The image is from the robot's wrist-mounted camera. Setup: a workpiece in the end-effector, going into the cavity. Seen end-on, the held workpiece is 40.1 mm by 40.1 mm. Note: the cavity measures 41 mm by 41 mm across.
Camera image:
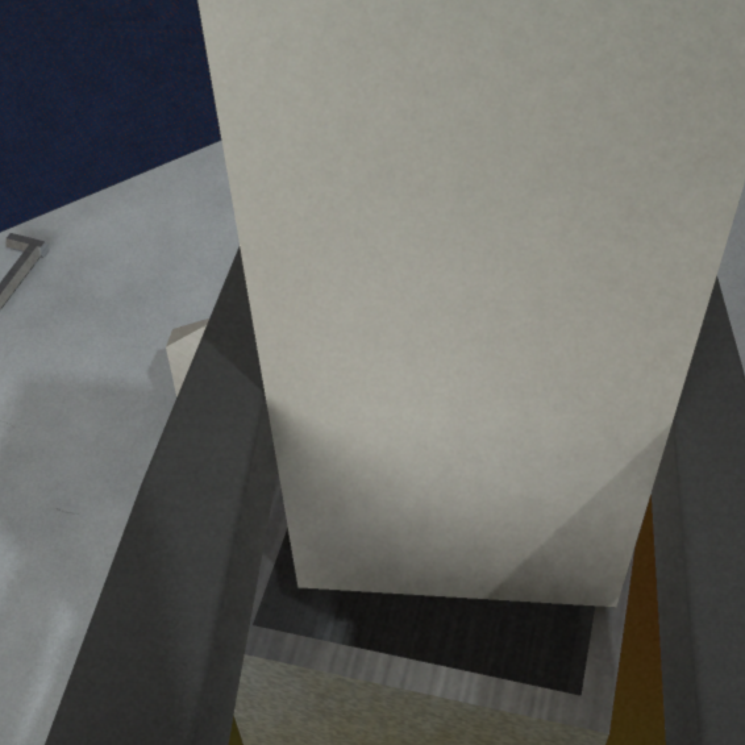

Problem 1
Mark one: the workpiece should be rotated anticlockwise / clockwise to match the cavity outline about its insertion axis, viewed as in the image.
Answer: clockwise
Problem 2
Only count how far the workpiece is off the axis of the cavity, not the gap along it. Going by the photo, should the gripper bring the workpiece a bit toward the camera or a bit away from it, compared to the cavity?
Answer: A bit toward the camera, 8.4 mm.
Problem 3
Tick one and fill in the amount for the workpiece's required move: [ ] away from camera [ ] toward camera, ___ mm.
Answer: Toward camera, 8.4 mm
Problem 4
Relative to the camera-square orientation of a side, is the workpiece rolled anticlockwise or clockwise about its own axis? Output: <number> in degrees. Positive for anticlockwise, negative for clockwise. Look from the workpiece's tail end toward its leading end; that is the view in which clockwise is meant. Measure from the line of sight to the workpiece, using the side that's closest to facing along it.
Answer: +0.1
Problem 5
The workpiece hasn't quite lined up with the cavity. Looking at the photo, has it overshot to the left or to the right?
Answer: It has overshot to the right.
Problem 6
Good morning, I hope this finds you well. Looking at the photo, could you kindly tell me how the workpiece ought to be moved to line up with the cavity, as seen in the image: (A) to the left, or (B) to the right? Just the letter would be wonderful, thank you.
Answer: A
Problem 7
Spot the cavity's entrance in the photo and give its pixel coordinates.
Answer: (450, 518)
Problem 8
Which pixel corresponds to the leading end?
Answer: (465, 465)
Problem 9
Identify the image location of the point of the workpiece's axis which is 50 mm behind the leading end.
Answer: (482, 192)
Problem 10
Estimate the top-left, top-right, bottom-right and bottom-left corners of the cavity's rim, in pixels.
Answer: (343, 372), (623, 425), (581, 696), (252, 625)
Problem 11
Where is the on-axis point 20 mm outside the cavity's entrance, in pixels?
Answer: (454, 430)
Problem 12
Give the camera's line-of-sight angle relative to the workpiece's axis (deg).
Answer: 34.0°
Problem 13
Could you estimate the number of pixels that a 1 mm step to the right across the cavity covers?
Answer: 7.6
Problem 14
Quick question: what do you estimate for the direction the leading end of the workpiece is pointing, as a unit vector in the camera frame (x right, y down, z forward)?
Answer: [-0.03, 0.62, 0.79]
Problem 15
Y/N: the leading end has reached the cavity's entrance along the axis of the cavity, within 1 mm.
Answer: yes
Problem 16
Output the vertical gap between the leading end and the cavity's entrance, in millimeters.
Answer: 0.2 mm
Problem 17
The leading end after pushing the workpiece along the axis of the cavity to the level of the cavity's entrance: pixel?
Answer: (465, 466)
